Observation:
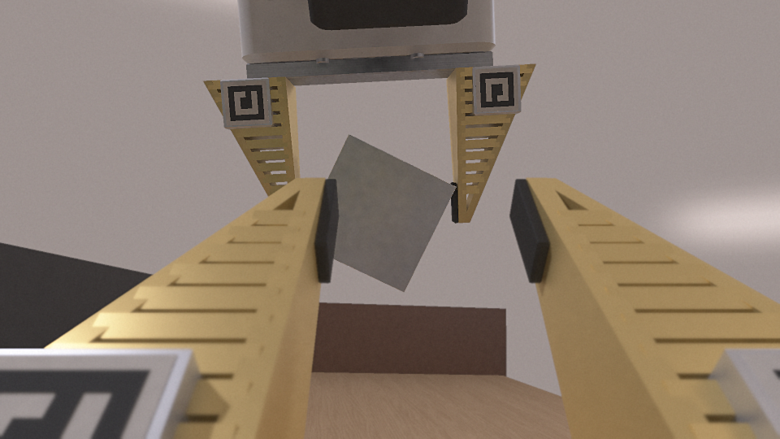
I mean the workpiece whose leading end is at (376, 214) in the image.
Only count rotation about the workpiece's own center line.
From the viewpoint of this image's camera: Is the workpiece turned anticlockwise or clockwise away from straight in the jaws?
clockwise
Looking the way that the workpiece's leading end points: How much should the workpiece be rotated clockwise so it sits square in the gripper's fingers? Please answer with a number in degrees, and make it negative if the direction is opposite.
29.2
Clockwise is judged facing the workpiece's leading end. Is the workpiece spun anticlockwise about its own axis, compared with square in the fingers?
no
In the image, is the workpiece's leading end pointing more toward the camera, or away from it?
toward
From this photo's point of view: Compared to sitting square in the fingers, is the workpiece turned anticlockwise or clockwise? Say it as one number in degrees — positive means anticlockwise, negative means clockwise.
-29.2
